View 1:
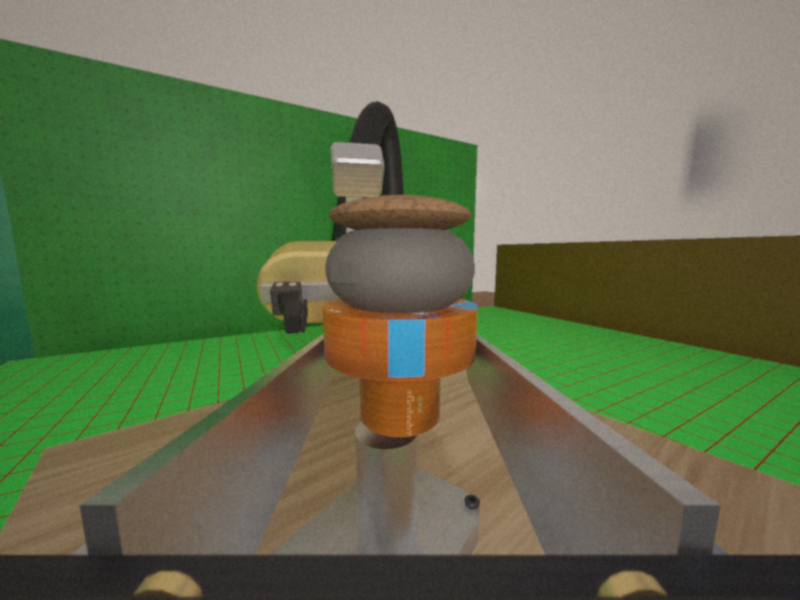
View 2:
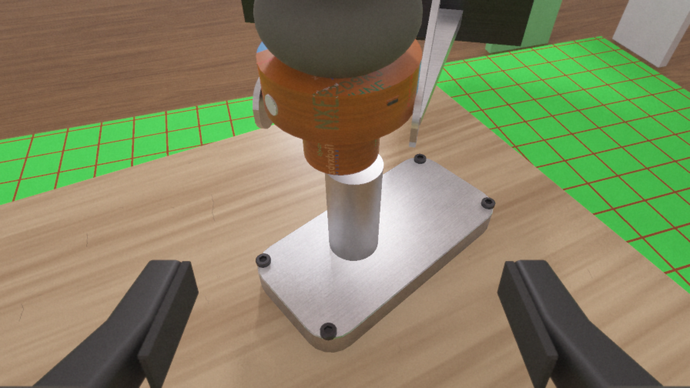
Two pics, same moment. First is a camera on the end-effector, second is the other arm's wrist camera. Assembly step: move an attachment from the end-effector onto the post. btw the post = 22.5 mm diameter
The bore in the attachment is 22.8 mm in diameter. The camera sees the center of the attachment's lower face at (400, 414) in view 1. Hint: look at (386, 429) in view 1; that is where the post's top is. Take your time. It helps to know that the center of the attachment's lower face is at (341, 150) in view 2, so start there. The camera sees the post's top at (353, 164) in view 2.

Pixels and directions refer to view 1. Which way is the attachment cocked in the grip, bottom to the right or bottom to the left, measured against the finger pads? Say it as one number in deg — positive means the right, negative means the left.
0
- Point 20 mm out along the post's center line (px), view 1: (386, 376)
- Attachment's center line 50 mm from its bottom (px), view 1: (400, 273)
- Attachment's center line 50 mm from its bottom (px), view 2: (338, 17)
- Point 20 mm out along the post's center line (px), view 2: (353, 120)
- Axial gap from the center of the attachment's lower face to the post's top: 5.9 mm
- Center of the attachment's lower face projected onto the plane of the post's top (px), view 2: (341, 162)
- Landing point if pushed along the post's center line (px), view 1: (400, 429)
